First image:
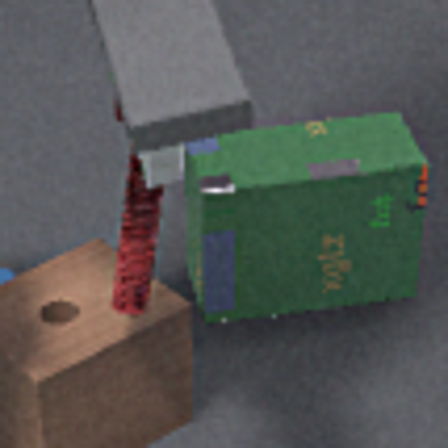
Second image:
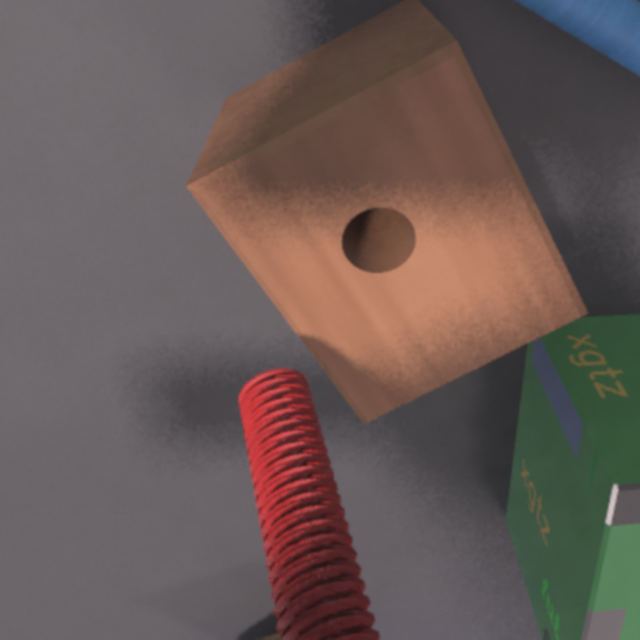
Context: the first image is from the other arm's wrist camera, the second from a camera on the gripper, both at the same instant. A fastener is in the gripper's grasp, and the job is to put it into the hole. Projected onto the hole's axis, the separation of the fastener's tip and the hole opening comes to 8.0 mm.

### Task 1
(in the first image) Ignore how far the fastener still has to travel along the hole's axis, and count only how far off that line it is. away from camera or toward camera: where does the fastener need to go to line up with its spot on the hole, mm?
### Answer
away from camera, 11 mm

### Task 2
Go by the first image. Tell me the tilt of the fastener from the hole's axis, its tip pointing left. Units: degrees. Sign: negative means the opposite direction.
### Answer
10

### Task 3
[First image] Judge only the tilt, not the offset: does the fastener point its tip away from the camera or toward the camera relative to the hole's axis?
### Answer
toward

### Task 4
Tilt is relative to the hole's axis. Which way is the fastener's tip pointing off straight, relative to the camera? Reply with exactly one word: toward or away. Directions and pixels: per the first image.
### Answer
toward
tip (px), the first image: [129, 308]
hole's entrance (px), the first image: [58, 312]
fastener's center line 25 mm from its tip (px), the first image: [143, 193]
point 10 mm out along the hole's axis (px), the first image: [55, 275]
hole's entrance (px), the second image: [379, 240]
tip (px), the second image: [273, 390]
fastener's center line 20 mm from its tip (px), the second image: [315, 574]
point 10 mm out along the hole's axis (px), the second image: [387, 288]
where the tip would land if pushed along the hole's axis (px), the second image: [277, 345]
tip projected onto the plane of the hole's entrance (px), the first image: [131, 338]

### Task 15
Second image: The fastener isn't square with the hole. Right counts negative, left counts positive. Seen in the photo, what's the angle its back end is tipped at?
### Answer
-13°
